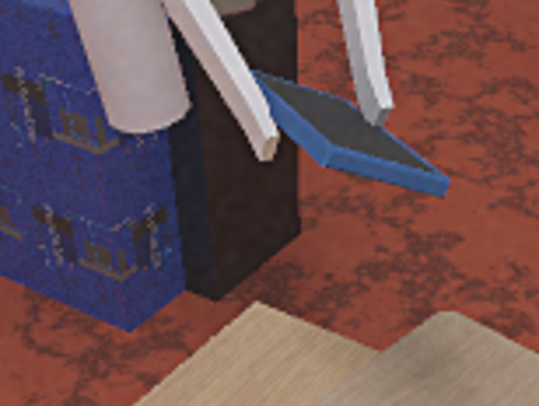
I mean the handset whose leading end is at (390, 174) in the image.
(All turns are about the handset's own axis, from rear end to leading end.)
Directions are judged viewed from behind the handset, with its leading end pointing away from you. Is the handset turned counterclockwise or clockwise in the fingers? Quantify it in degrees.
28° counterclockwise
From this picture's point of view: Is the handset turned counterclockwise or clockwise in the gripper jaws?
clockwise
